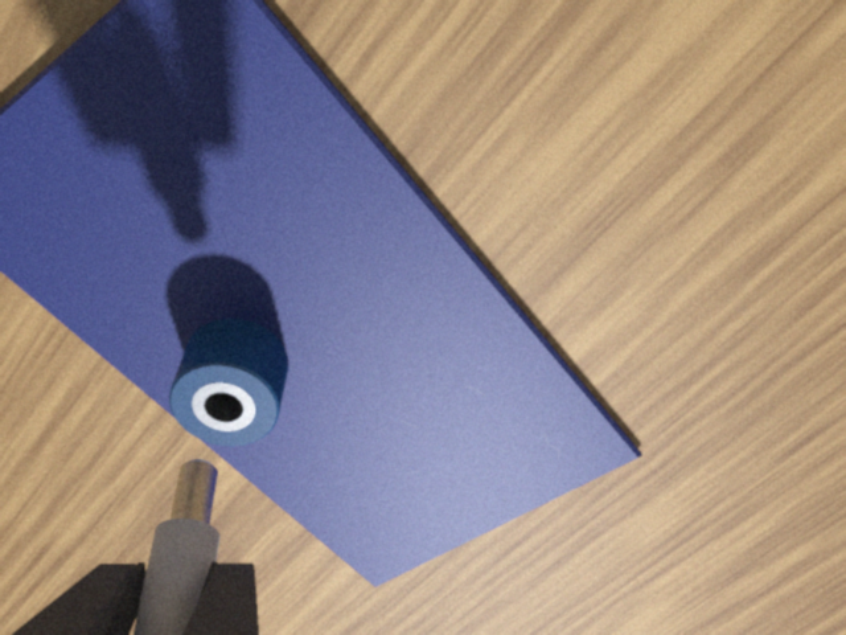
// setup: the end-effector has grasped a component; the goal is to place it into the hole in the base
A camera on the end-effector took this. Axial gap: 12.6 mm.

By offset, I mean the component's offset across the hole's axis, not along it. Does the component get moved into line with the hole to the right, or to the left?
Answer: right

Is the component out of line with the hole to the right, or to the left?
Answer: left

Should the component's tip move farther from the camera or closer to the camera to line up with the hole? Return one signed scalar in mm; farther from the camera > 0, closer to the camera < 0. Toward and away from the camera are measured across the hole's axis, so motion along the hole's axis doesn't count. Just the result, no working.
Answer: -1

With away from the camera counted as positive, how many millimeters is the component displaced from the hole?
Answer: 1 mm

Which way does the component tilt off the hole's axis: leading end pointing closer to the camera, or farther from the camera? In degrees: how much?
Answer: closer, 12°

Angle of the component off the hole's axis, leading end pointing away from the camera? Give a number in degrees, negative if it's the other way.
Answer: -12

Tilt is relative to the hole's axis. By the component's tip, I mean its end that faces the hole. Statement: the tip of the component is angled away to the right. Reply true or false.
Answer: false

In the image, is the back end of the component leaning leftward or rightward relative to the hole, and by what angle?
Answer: Rightward, 5°

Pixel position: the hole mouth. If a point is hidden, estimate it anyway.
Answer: [223, 407]

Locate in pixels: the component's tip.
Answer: [200, 466]

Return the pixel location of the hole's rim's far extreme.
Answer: [219, 421]

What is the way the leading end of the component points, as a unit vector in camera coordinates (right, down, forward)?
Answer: [0.00, -0.74, 0.67]

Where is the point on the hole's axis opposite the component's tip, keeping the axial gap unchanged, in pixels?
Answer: [207, 463]

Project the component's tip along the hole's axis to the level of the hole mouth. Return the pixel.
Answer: [216, 410]
